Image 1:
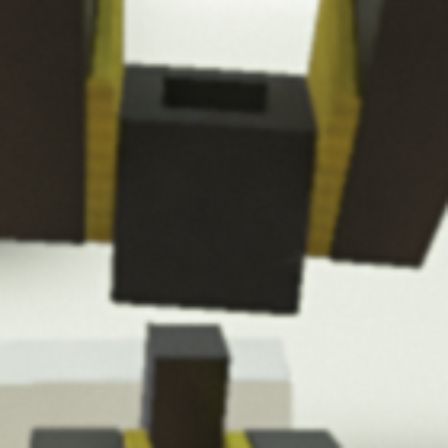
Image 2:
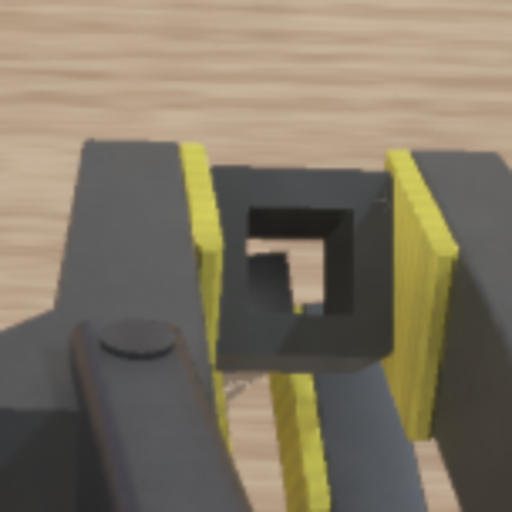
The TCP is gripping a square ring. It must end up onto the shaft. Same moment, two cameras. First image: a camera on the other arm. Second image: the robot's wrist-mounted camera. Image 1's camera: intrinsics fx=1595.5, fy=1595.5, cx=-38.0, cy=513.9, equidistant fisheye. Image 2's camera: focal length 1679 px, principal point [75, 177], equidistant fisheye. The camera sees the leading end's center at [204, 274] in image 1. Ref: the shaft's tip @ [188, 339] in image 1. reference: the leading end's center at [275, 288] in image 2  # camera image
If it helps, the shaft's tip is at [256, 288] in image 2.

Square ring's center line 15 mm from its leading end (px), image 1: [216, 104]
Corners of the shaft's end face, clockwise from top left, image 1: [145, 322], [220, 323], [231, 357], [153, 356]
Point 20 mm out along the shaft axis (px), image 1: [203, 119]
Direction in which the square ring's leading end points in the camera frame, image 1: [0.00, 0.84, 0.54]
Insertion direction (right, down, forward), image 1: [0.00, 0.84, 0.54]
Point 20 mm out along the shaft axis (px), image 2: [285, 254]
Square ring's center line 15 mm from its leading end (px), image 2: [299, 262]
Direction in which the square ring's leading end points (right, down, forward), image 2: [-0.01, 0.20, 0.98]
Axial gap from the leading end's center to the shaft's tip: 6.6 mm
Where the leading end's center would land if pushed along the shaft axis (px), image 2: [266, 297]
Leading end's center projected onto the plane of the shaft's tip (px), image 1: [198, 344]
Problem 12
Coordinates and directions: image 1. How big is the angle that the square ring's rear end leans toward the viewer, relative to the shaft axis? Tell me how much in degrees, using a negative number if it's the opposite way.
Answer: 0
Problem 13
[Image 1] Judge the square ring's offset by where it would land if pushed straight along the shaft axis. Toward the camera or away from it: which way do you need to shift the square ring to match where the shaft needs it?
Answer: Away
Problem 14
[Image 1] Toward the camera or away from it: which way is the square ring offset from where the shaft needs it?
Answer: Toward
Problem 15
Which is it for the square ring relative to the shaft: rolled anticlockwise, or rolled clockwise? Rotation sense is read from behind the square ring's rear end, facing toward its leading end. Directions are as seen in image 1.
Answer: Clockwise
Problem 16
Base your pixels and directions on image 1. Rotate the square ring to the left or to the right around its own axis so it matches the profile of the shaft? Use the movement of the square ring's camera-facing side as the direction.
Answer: Right
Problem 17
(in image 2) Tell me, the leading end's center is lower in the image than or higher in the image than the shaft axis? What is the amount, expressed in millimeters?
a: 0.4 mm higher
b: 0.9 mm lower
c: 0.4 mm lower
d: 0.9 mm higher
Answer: b
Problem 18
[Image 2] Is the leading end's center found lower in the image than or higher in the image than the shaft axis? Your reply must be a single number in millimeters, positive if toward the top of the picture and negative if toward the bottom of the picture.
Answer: -0.9
